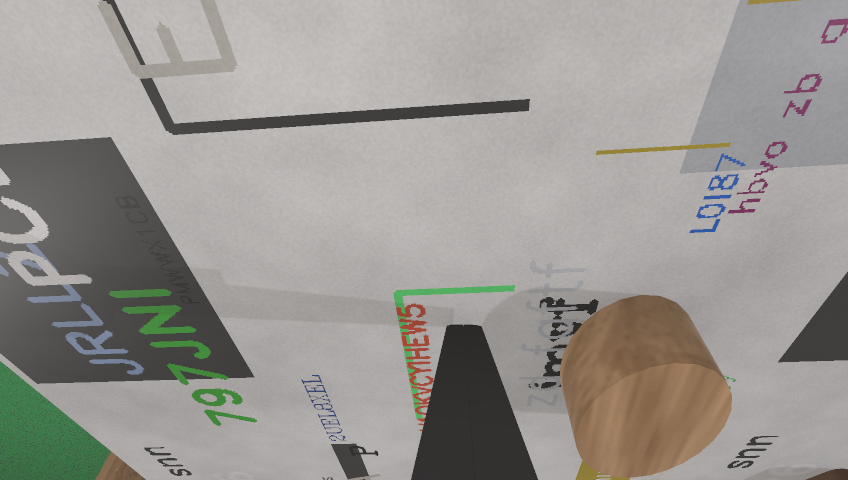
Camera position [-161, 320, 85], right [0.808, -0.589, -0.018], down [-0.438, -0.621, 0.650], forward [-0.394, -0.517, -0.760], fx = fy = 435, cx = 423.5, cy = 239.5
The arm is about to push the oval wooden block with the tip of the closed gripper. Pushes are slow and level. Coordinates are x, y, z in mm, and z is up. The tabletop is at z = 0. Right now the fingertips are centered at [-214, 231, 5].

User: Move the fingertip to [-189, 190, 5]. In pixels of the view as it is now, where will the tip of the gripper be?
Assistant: [599, 369]

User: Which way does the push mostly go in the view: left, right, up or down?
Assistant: right

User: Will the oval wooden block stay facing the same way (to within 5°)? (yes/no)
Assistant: yes

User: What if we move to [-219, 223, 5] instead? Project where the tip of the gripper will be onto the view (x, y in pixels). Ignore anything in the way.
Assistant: [463, 349]

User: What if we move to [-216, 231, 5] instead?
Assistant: [457, 334]
